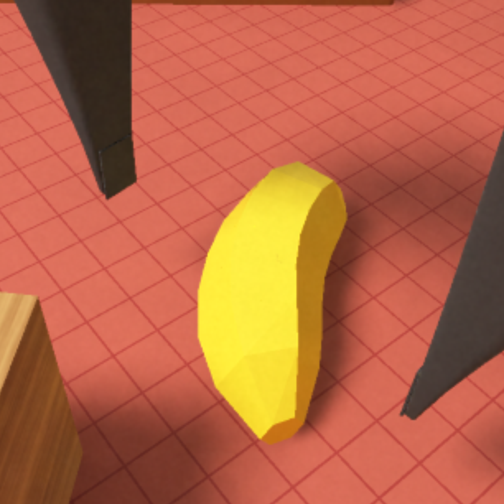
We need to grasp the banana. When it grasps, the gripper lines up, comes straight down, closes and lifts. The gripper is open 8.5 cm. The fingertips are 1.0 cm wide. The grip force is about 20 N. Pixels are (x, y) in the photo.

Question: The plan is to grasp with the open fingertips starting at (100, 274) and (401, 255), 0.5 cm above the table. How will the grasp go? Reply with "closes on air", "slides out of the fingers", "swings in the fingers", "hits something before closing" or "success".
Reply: success
